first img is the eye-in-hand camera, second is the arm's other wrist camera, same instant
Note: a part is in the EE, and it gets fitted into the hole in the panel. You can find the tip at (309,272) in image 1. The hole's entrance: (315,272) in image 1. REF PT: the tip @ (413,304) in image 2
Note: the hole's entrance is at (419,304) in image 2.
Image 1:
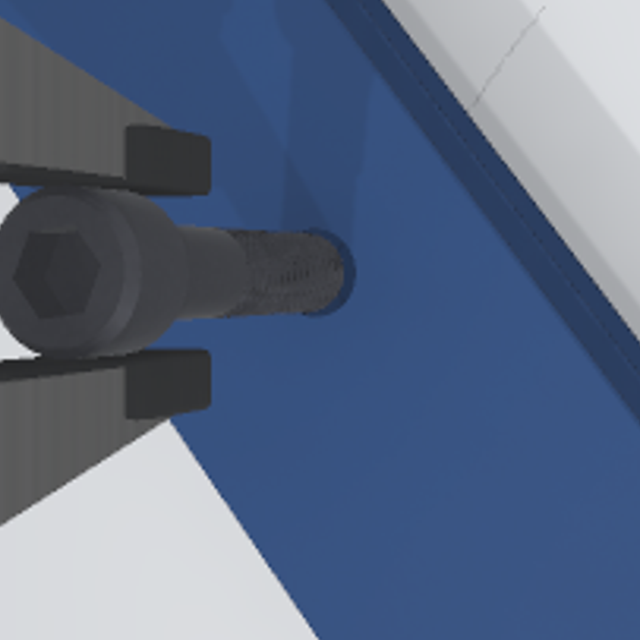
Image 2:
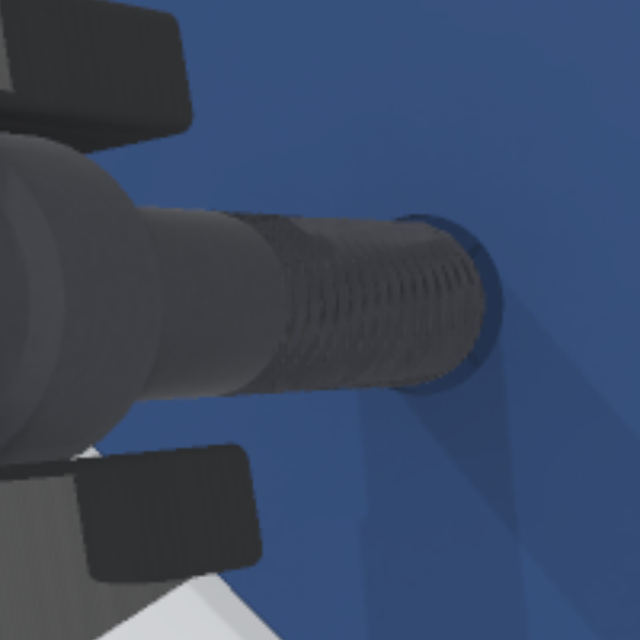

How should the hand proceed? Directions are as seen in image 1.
It's lined up and straight, so guide it straight in.
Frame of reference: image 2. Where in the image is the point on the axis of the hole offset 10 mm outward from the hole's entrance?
(344,304)
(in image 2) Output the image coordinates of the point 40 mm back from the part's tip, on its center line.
(37,303)
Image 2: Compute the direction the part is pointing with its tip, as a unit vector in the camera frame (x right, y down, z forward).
[0.25, 0.00, 0.97]
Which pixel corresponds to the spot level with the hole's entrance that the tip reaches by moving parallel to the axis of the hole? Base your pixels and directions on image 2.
(422,304)
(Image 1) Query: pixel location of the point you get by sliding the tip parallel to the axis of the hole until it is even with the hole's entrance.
(313,272)
